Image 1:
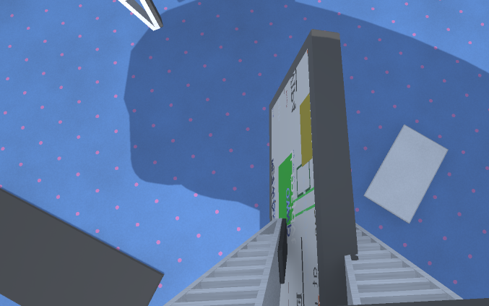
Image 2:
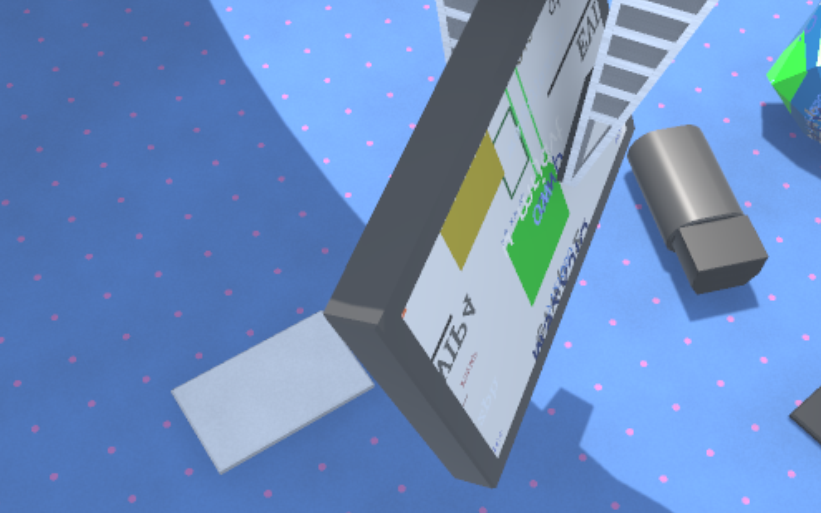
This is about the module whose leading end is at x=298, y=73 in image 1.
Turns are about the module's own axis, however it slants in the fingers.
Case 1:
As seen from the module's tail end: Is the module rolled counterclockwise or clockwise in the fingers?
clockwise
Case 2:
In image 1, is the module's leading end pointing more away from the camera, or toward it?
away
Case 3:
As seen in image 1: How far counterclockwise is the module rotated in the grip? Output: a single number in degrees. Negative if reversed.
-19
